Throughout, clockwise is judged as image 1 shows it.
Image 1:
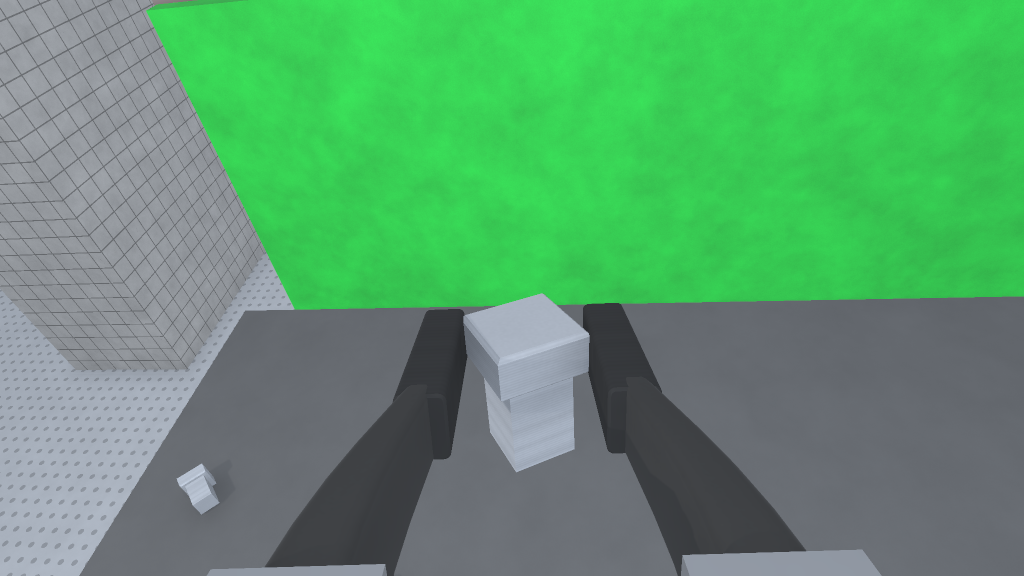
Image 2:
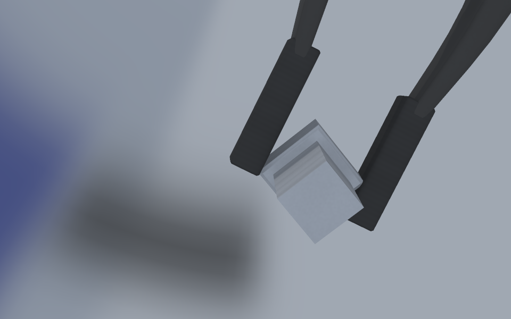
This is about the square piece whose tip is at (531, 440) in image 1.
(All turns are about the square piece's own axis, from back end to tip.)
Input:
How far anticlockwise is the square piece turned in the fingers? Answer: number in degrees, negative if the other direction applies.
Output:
25

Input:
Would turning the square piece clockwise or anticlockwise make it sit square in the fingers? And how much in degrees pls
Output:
clockwise, 25°
